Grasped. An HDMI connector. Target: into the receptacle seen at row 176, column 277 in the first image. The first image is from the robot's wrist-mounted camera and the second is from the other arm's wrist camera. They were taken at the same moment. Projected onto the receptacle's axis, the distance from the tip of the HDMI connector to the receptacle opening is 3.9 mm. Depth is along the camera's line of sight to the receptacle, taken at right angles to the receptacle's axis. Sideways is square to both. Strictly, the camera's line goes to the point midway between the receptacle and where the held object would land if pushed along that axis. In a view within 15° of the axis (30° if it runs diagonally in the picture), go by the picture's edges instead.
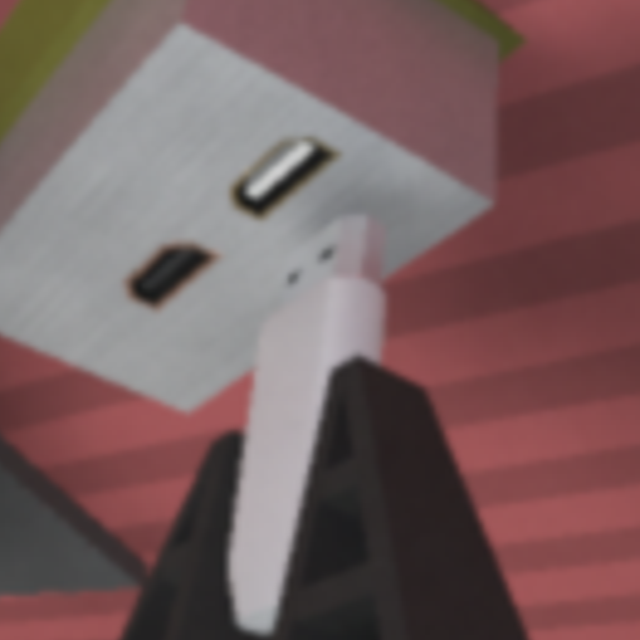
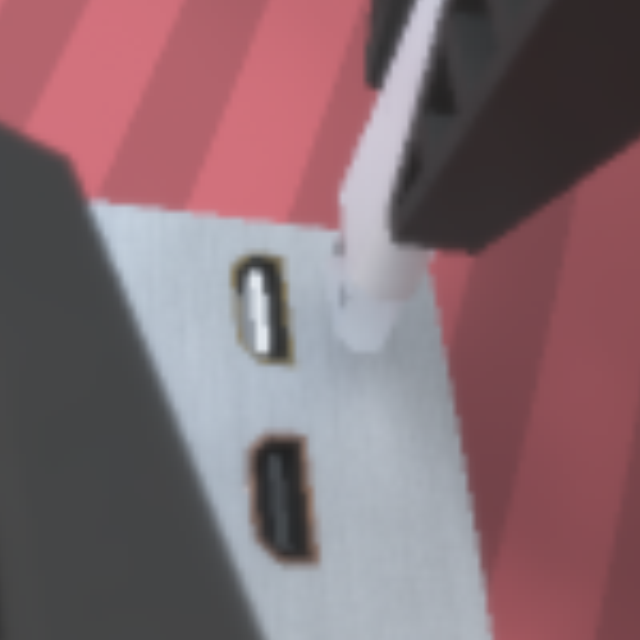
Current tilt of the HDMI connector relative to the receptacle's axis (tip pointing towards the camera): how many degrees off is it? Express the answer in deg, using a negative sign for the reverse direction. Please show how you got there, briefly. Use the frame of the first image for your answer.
If it were straight, the HDMI connector would be seen about 53° from end-on
It's seen about 53° from end-on
Its tail end leans 53 - 53 = 0°
So: 0

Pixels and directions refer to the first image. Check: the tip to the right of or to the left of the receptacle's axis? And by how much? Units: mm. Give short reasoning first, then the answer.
Tip at [330, 243], receptacle at [277, 176]
Gap along the axis ≈ 3.9 mm
Pushed straight in, it lands at [333, 216]
Its miss has a component of 60.9 px to the right
Scale that way ≈ 9.09 px/mm
Offset = 60.9 / 9.09 = 6.7 mm
So: right, 6.7 mm

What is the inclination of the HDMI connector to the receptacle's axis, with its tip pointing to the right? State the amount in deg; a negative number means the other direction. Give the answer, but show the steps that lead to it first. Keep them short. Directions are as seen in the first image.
Tip at [330, 243]
30 mm back along its center line: [302, 488]
If it were straight, that would be at [300, 486]
The difference has a component of 2.7 px to the right
At about 10.2 px/mm, that's 2.7 / 10.2 = 0.3 mm
Its tail end leans asin(0.3 / 30) = 1° that way, so its tip points to the left
So: -1

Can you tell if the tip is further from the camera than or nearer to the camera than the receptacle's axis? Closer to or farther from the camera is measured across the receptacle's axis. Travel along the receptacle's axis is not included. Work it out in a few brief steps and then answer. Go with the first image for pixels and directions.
The first image: tip at [330, 243], receptacle at [277, 176]
The second image: tip at [350, 301], receptacle at [261, 307]
Let g be the gap along the axis, d the offset away from the first image's camera, and s the offset to the right in the first image
s ≈ 6.7 mm
In the first image it looks 6.4 mm out along the axis: 0.77 g + 0.64 d - 0.02 s = 6.4
In the second image it looks 4.0 mm out along the axis: 0.7 g - 0.45 d + 0.55 s = 4.0
Solving: g = 4.0 mm, d = 5.5 mm
So: further

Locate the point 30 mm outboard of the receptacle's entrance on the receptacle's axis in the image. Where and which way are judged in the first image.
[239, 416]

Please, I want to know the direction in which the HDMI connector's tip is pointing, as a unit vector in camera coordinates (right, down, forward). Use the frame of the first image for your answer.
[0.10, -0.89, 0.45]

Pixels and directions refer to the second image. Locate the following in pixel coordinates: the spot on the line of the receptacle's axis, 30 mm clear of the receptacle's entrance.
[340, 100]

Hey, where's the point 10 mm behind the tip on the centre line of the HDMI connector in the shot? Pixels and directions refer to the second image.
[379, 236]

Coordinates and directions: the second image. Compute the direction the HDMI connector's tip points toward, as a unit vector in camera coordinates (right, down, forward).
[-0.13, 0.66, 0.74]

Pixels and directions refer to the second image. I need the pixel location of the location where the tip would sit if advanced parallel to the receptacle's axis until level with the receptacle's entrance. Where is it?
[340, 325]
